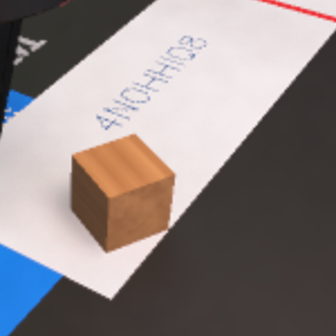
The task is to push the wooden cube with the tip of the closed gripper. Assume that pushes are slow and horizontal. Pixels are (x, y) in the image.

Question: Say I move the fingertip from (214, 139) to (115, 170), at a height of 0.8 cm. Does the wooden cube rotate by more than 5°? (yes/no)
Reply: yes
